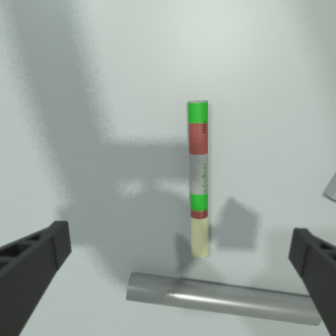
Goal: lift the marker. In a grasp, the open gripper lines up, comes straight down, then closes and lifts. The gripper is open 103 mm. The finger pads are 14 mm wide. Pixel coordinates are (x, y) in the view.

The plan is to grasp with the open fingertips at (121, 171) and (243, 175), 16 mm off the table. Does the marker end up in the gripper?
No.
